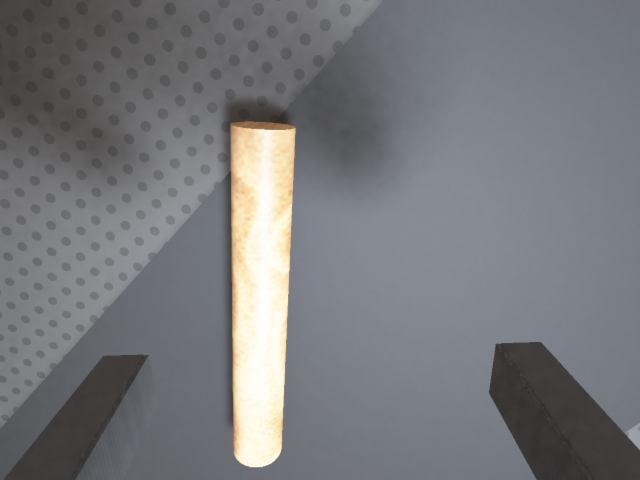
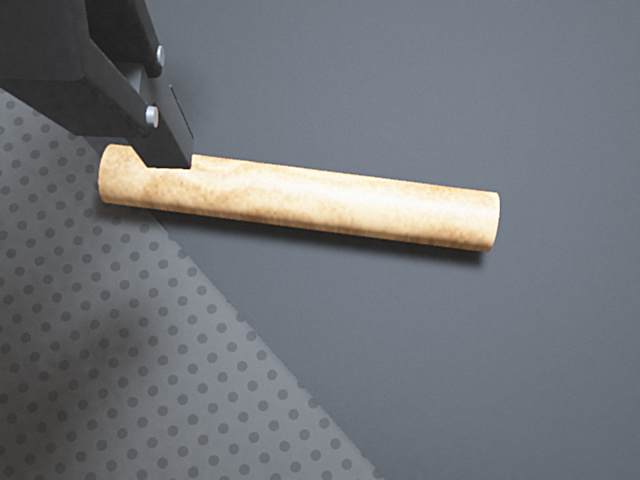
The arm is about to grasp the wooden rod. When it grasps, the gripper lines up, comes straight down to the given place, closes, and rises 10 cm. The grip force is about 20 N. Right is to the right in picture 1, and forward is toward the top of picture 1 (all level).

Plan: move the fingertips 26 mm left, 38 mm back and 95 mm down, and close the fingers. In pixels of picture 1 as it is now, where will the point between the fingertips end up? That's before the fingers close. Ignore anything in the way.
(263, 309)

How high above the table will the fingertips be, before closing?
10 mm

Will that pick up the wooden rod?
Yes
